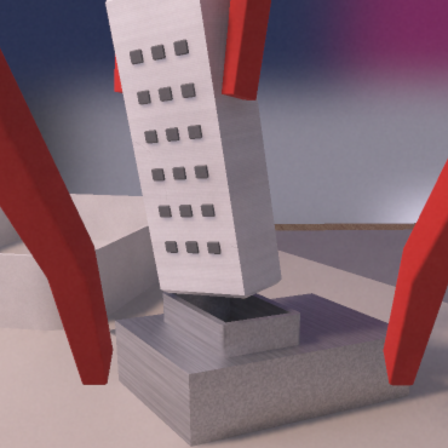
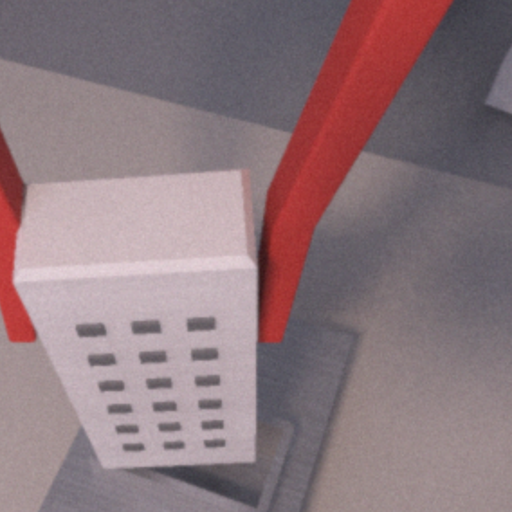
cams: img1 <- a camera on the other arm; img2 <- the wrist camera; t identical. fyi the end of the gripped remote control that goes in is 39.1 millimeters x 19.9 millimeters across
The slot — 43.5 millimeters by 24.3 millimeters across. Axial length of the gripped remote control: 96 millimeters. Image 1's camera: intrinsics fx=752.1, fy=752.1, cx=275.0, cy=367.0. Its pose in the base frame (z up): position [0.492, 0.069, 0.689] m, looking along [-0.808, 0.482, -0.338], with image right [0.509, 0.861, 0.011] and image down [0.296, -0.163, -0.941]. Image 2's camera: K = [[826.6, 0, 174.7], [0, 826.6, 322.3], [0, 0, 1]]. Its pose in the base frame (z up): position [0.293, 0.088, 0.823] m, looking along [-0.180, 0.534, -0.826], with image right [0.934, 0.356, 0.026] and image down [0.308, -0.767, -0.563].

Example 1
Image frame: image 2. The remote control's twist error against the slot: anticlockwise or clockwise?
The twist error is anticlockwise.
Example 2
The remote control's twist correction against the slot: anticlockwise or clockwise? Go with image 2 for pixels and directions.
The twist correction is clockwise.
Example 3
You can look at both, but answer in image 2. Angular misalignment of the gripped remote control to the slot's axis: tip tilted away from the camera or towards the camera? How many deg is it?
away, 6.1°
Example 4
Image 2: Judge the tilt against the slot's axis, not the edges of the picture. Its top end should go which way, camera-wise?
Away from the camera.
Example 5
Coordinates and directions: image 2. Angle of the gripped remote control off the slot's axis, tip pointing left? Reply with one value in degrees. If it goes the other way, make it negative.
-5.7
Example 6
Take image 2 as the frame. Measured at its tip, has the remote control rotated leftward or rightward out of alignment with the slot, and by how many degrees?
Rightward, 5.7°
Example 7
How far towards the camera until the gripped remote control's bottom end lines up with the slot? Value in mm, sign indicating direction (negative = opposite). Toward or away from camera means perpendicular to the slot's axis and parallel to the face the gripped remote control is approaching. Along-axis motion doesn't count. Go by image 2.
0
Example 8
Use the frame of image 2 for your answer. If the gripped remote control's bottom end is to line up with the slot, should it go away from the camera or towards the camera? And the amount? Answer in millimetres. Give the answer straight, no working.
0 mm
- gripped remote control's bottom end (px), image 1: (220, 288)
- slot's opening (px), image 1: (228, 302)
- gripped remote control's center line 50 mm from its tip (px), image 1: (196, 139)
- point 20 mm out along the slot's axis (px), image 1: (227, 244)
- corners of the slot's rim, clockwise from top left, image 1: (170, 292), (230, 285), (291, 312), (225, 322)
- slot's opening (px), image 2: (193, 440)
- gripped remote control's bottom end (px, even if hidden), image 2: (178, 431)
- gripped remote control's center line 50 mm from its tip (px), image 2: (160, 345)
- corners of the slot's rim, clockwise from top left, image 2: (135, 377), (283, 429), (256, 508), (100, 451)
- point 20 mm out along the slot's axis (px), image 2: (196, 404)
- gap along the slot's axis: 4 mm
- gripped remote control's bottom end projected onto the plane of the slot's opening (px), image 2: (178, 438)
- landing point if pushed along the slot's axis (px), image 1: (221, 299)
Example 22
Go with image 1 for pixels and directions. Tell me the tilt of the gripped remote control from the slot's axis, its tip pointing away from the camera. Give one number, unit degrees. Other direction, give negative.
0.0
